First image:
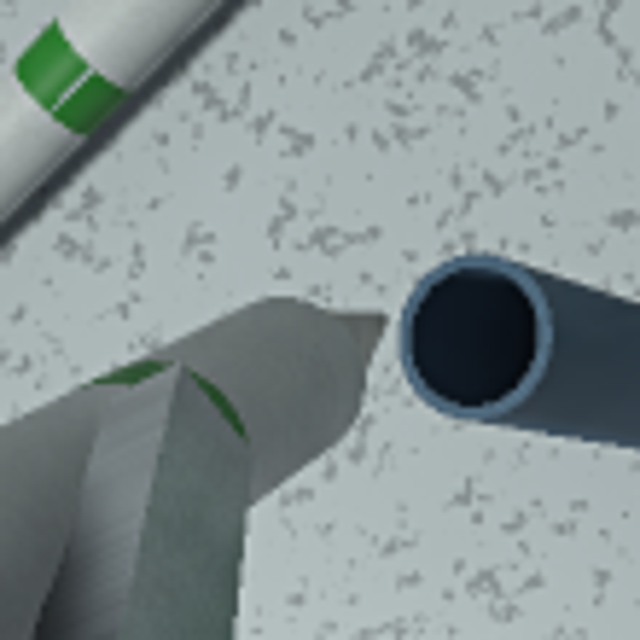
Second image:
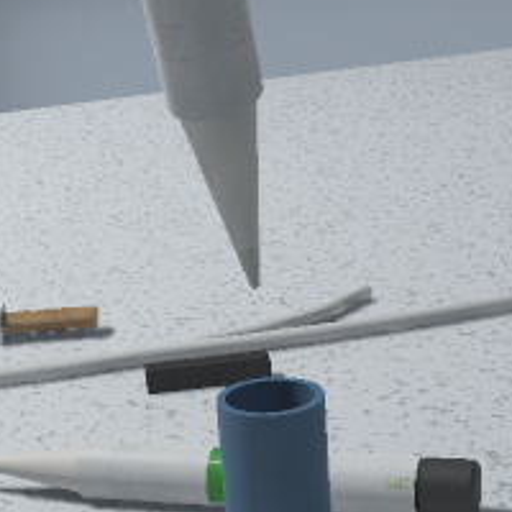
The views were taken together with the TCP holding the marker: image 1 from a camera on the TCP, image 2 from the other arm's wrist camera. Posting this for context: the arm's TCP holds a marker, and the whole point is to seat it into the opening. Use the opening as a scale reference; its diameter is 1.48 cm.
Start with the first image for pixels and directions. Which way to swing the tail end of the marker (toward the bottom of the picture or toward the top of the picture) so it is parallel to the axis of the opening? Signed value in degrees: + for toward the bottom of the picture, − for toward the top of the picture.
-12
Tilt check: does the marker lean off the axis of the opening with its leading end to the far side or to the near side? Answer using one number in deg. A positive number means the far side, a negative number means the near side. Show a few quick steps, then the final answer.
Leading end at (381, 319)
50 mm back along its center line: (227, 413)
If it were straight, that would be at (114, 254)
The difference has a component of 131.4 px to the near side
At about 10.89 px/mm, that's 131.4 / 10.89 = 12.1 mm
Its tail end leans asin(12.1 / 50) = 14° that way, so its leading end points to the far side
So: 14
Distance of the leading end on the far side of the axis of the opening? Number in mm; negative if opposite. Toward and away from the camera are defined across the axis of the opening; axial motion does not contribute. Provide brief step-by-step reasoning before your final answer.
The first image: leading end at (381, 319), opening at (473, 336)
The second image: leading end at (255, 286), opening at (270, 396)
Let g be the gap along the axis, d the offset away from the first image's camera, and s the offset downward in the first image
s ≈ 0.5 mm
In the first image it looks 9.2 mm out along the axis: 0.41 g + 0.91 d = 9.2
In the second image it looks 17.6 mm out along the axis: 0.93 g + 0.33 d - 0.12 s = 17.6
Solving: g = 18.3 mm, d = 1.9 mm
So: 1.9
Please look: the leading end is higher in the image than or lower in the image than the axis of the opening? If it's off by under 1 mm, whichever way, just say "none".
none
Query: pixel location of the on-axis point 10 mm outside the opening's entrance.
(434, 327)
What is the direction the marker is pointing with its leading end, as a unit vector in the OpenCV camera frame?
[0.17, -0.21, 0.96]
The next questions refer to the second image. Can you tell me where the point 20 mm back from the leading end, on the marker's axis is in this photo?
(232, 177)
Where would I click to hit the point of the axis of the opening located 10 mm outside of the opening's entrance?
(266, 337)
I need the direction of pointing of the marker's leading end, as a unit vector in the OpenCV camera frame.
[0.24, 0.77, 0.60]
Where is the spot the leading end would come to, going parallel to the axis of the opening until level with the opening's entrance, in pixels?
(262, 392)
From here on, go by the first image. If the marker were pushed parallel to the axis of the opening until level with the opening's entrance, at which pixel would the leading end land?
(456, 337)
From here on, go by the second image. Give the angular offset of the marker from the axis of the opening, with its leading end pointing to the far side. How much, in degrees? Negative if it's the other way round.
17
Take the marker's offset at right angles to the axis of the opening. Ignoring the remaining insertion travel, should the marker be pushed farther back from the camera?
No.
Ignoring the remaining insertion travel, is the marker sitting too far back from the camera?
Yes.
